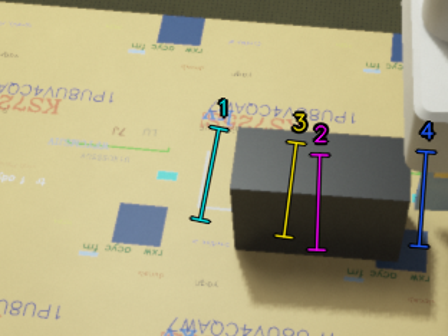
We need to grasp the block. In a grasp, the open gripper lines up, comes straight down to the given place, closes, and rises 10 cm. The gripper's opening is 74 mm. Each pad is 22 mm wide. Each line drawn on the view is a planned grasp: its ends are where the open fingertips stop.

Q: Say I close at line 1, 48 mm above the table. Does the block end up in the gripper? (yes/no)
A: no
